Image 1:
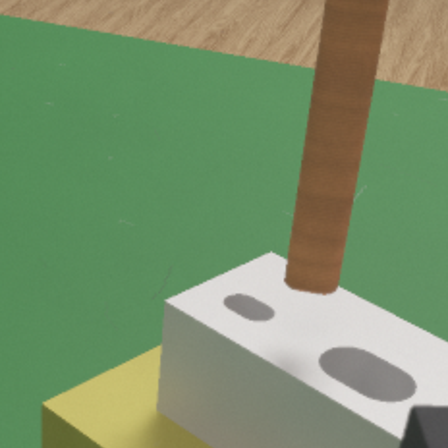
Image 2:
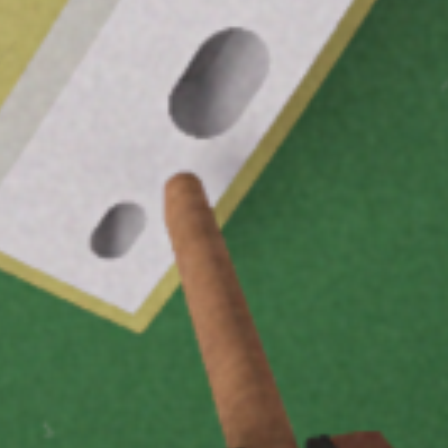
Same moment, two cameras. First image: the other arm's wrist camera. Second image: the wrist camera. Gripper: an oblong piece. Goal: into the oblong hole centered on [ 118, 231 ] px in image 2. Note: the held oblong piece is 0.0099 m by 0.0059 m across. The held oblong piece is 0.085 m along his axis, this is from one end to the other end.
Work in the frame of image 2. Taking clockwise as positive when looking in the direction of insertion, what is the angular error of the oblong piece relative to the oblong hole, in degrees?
-33°
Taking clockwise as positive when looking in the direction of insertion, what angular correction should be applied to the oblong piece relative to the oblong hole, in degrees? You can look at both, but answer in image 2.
33°
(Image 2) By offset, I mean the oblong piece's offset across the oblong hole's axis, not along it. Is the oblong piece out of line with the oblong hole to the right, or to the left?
right
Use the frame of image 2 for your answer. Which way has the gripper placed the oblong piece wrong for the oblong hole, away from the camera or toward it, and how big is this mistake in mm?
Toward the camera, 9.2 mm.
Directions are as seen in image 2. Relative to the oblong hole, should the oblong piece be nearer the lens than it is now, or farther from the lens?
Farther
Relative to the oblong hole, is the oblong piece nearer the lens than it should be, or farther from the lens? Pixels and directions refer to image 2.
Nearer
